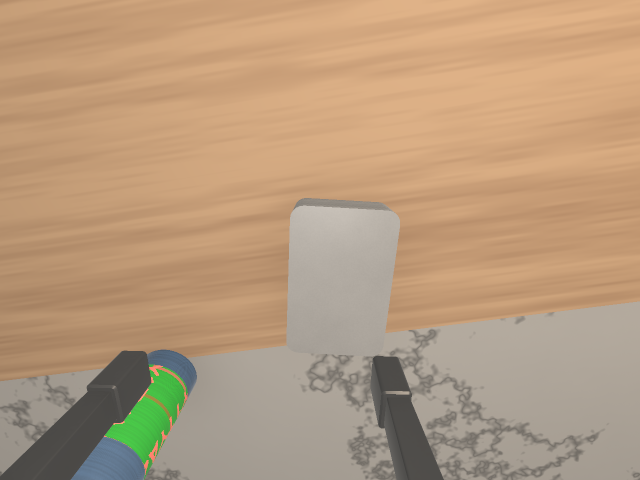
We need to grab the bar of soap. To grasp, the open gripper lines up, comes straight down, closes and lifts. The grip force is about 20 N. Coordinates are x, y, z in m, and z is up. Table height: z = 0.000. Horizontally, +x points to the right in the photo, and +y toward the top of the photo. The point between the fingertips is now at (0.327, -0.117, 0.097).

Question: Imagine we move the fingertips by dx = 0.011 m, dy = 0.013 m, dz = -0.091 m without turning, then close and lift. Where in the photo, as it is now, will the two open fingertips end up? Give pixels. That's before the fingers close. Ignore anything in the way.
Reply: (251, 240) and (366, 243)

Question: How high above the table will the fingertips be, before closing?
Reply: 0.006 m

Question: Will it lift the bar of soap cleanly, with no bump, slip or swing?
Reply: No

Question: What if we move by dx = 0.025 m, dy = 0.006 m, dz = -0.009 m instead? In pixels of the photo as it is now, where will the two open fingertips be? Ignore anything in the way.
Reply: (237, 334) and (443, 338)

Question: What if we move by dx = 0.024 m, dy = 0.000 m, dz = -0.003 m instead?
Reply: (232, 360) and (446, 364)

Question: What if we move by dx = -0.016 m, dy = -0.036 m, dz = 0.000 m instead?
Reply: (122, 456) and (320, 461)

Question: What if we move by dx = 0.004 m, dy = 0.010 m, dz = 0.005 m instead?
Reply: (147, 349) and (390, 355)

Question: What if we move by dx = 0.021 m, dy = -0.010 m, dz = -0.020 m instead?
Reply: (240, 352) and (418, 356)

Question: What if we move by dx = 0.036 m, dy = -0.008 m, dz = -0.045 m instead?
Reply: (287, 312) and (434, 315)

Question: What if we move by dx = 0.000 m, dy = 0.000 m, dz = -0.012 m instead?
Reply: (169, 343) and (365, 347)
